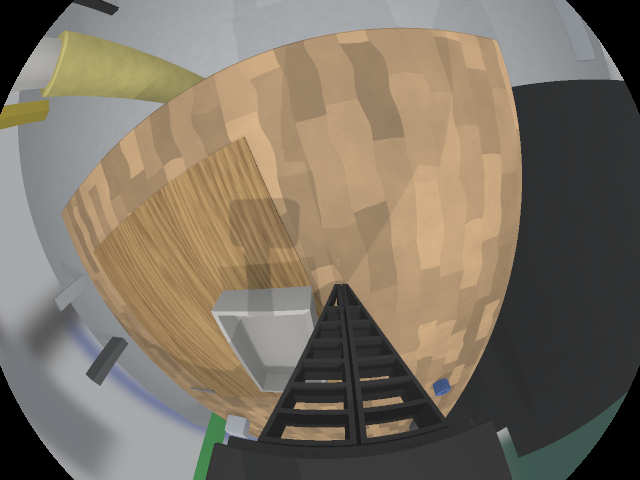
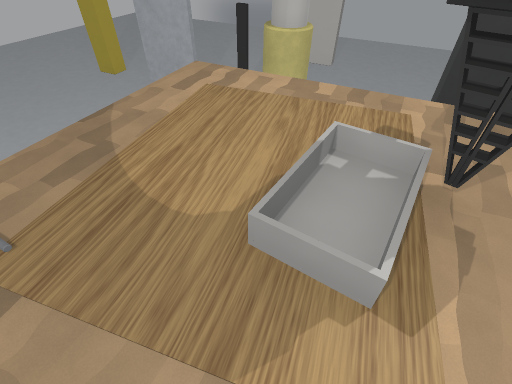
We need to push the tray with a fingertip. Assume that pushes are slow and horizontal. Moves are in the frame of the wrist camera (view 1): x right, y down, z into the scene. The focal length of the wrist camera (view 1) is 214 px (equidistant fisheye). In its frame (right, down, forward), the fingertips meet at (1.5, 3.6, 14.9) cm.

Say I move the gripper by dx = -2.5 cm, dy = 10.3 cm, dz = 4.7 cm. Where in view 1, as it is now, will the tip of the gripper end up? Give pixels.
(310, 371)

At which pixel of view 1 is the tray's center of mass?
(281, 347)

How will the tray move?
It slides, and turns clockwise by about 15° (seen from above).

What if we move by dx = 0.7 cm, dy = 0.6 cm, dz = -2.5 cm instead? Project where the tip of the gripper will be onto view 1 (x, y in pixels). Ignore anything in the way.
(356, 309)
